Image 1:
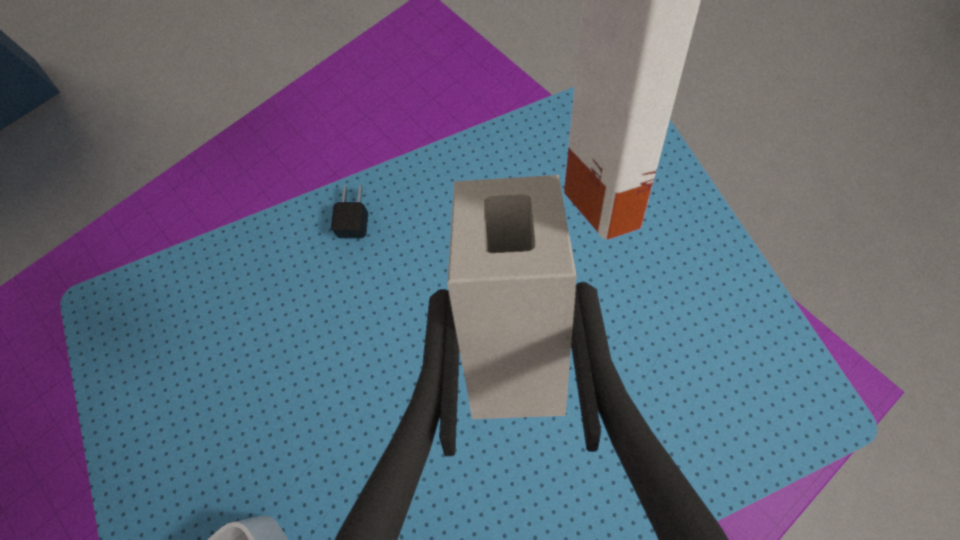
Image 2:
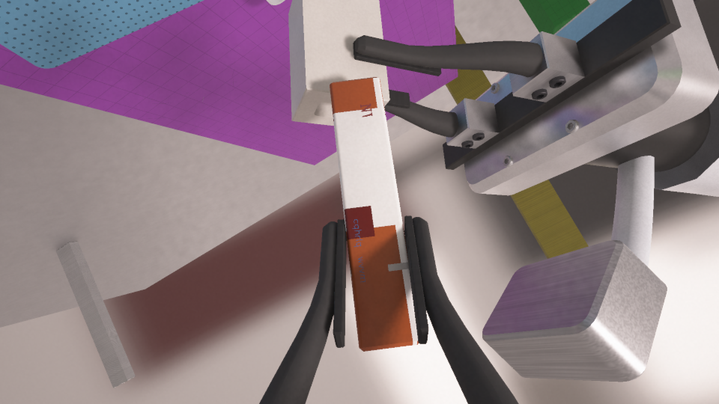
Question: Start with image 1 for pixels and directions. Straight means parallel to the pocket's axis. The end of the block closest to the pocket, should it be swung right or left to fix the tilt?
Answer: It should be swung right.

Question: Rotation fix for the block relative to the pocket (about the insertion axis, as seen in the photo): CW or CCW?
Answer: CW

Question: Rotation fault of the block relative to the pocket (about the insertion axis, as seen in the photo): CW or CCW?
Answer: CCW

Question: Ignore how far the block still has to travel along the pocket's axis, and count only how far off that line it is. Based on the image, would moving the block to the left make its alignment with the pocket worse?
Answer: No

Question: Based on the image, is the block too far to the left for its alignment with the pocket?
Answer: No

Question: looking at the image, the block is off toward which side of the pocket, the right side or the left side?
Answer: the right side

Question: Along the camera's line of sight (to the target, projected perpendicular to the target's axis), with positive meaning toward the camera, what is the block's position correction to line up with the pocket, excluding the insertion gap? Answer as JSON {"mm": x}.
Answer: {"mm": 2.5}

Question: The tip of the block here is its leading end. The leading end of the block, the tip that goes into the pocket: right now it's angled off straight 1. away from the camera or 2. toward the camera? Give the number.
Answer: 1
